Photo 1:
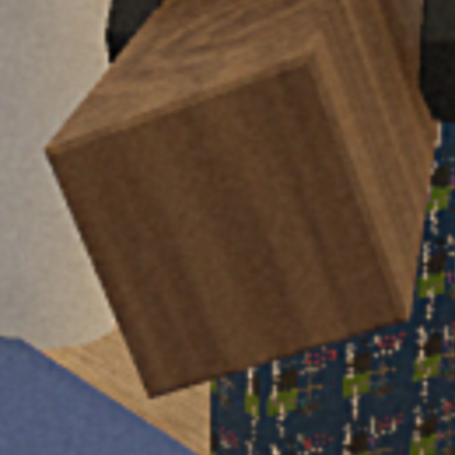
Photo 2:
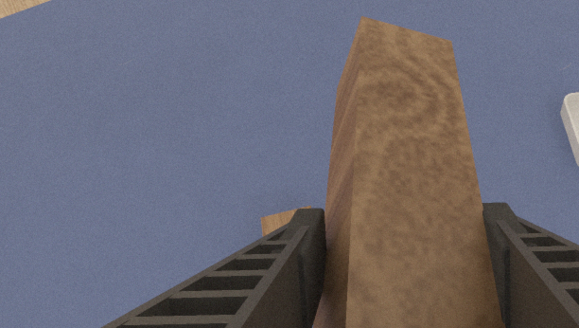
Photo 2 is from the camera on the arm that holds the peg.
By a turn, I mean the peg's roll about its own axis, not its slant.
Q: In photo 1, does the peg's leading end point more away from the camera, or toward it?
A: Toward
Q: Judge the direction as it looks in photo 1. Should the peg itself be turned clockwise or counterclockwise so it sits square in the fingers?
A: Clockwise
